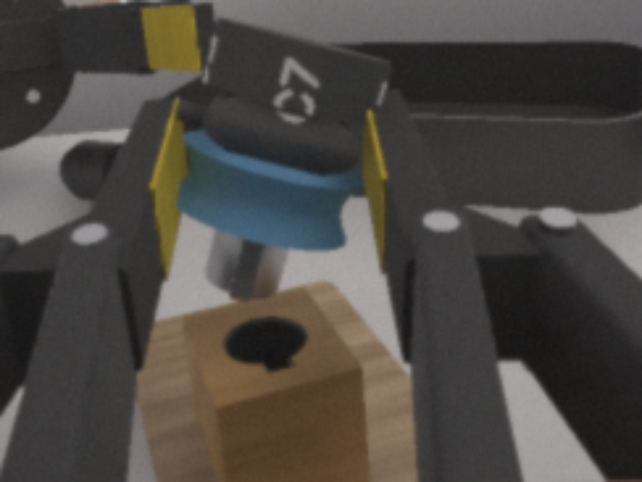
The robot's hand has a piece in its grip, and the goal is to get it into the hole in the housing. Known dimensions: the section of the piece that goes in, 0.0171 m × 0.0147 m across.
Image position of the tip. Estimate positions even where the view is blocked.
(240, 282)
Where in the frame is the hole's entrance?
(264, 339)
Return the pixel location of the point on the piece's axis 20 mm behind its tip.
(266, 185)
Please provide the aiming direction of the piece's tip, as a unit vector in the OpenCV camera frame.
[-0.25, 0.95, 0.20]
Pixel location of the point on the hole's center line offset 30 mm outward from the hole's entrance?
(248, 195)
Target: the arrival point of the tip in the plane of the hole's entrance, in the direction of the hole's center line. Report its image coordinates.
(246, 327)
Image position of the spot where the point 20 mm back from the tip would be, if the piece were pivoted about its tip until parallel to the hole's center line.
(228, 187)
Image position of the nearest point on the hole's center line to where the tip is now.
(259, 294)
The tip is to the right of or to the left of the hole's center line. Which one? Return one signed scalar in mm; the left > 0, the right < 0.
3.3
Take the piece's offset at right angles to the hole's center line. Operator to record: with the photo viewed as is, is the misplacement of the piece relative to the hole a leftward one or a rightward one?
Leftward
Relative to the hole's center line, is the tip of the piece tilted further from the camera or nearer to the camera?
Nearer
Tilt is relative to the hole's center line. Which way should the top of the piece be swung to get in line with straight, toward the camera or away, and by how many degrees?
Toward the camera, 7°
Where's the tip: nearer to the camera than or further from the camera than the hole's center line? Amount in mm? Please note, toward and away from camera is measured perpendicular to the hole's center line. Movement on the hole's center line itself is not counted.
5.3 mm further
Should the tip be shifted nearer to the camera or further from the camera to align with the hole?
Nearer
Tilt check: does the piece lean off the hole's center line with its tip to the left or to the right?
Left
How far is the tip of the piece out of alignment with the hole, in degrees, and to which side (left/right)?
21 degrees, left
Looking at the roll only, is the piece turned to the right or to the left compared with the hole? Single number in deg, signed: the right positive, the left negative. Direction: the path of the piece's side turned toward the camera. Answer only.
-19
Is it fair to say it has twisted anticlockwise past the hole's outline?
No
